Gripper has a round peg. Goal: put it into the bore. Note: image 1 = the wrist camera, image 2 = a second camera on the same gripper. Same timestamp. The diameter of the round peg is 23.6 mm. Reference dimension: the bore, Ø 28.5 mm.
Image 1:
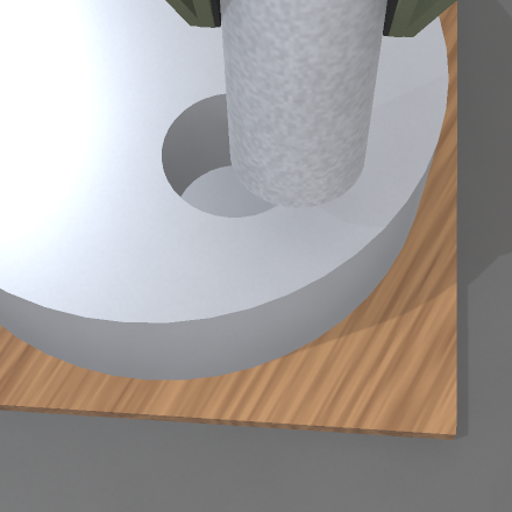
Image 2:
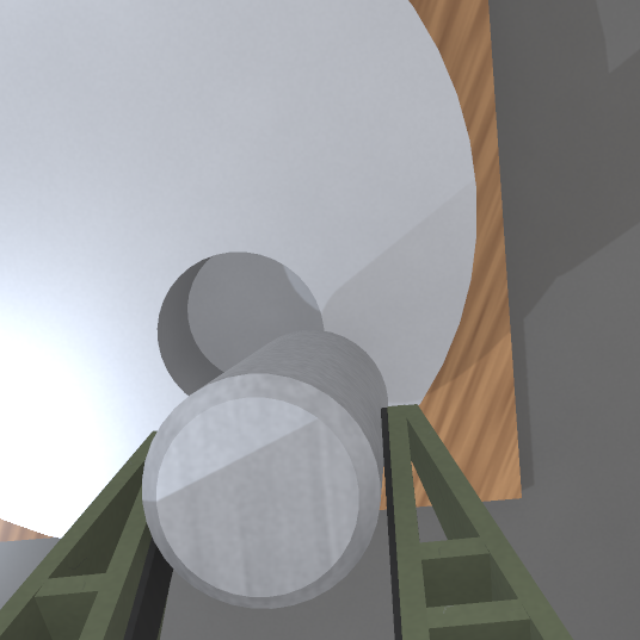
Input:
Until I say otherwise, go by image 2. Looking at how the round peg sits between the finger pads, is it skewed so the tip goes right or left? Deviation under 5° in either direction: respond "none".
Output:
none
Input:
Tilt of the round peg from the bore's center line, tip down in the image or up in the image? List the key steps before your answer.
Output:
Tip at (313, 403)
50 mm back along its center line: (262, 489)
If it were straight, that would be at (275, 538)
The difference has a component of 48.0 px up in the image
At about 9.41 px/mm, that's 48.0 / 9.41 = 5.1 mm
Its tail end leans asin(5.1 / 50) = 6° that way, so its tip points down in the image
Final answer: Down
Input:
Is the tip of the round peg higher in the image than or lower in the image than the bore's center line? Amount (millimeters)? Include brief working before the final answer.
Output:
Tip at (313, 403), bore at (240, 335)
Gap along the axis ≈ 12.2 mm
Pushed straight in, it lands at (319, 383)
Its miss has a component of 48.4 px down in the image
Scale that way ≈ 5.71 px/mm
Offset = 48.4 / 5.71 = 8.5 mm
Final answer: 8.5 mm lower
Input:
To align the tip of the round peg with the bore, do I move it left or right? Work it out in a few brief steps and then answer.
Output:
Tip at (313, 403), bore at (240, 335)
Gap along the axis ≈ 12.2 mm
Pushed straight in, it lands at (319, 383)
Its miss has a component of 77.5 px right
Scale that way ≈ 5.85 px/mm
Offset = 77.5 / 5.85 = 13.2 mm
Final answer: Left
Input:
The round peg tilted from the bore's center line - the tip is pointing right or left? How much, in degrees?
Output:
1° right
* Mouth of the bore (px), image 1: (234, 153)
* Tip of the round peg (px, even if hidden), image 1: (297, 161)
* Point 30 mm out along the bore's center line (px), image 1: (227, 35)
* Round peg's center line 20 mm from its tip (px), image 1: (300, 70)
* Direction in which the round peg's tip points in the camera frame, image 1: [-0.01, 0.39, 0.92]
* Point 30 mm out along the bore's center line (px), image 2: (205, 378)
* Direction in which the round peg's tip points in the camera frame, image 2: [0.04, -0.08, 1.00]
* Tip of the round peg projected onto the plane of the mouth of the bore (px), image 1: (295, 201)
